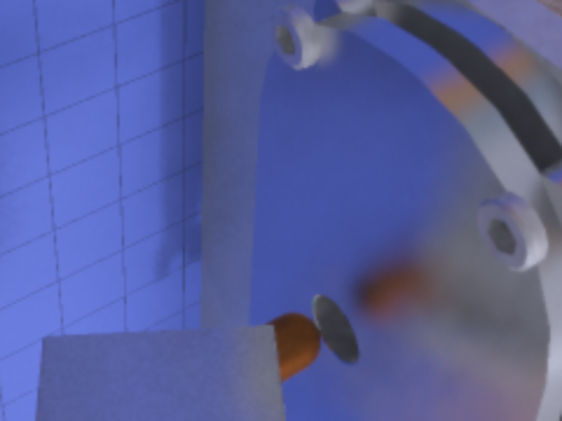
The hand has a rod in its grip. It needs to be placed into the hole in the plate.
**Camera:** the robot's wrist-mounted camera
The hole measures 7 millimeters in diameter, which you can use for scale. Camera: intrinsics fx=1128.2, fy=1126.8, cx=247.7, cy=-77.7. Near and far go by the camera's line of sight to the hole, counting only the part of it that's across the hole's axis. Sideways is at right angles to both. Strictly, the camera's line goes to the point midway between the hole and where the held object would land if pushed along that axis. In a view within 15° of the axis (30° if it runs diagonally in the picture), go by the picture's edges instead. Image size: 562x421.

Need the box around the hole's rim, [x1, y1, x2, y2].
[313, 296, 357, 364]
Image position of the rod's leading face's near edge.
x=319, y=325
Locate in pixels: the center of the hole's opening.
x=335, y=329
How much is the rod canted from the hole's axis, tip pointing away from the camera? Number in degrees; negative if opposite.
0
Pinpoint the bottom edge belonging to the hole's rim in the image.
x=353, y=363
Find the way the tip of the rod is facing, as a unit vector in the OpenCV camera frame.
[0.82, -0.29, 0.49]
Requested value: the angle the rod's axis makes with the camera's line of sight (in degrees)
66°
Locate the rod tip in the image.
x=315, y=328
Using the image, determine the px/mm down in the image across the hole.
10.9
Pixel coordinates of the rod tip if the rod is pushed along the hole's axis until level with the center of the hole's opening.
x=335, y=316
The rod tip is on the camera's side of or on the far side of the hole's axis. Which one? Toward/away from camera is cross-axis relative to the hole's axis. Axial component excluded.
camera's side
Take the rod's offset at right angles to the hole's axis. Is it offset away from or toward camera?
Toward
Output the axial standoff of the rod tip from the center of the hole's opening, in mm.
2.5 mm
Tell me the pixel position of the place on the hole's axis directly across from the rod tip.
x=314, y=341
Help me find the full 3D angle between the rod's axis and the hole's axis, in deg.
0°
